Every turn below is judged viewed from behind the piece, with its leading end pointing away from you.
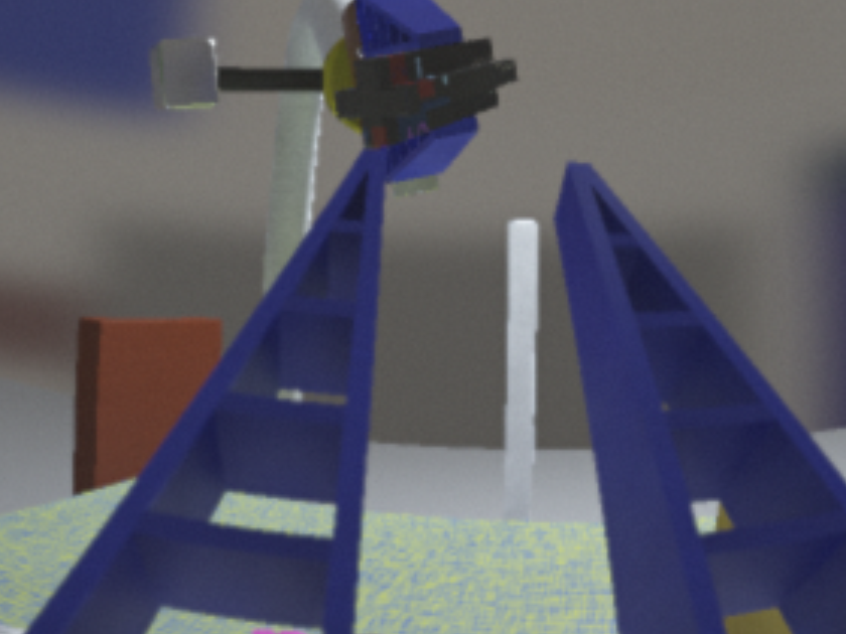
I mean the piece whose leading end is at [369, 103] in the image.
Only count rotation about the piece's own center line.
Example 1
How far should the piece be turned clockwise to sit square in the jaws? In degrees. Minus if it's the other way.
+3
